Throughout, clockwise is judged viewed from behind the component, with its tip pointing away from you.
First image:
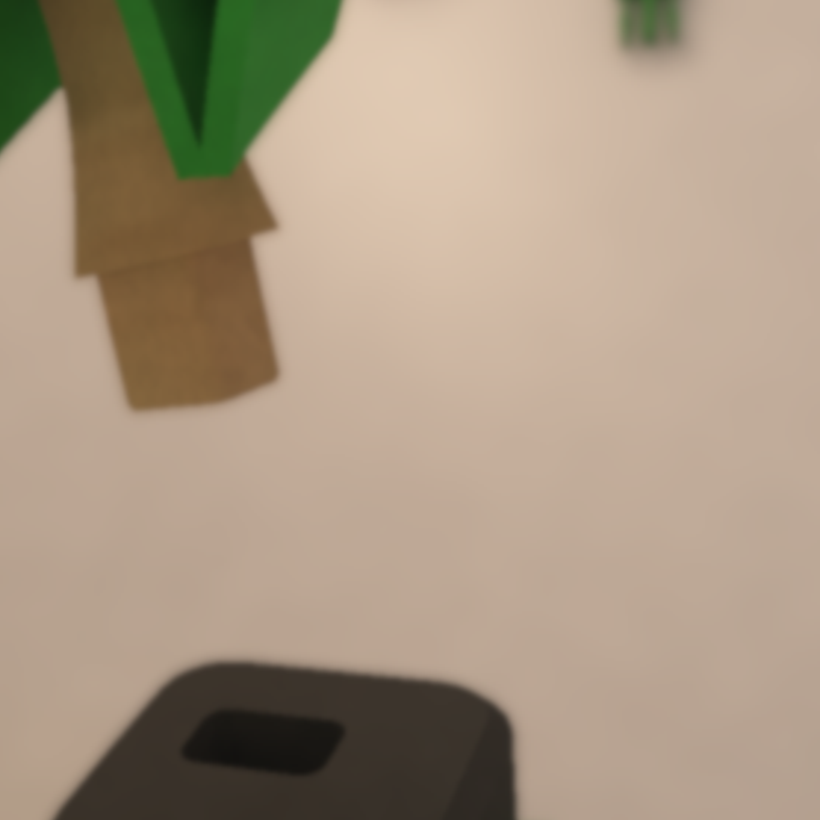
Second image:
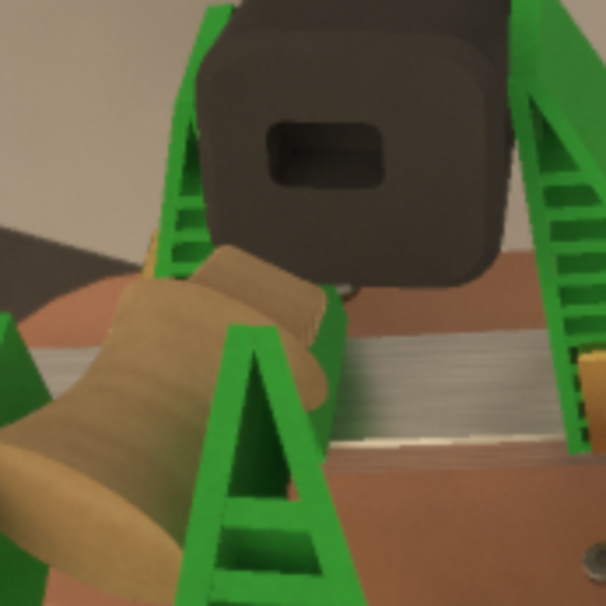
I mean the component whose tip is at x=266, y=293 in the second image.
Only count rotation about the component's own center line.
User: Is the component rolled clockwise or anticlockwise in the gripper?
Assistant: clockwise
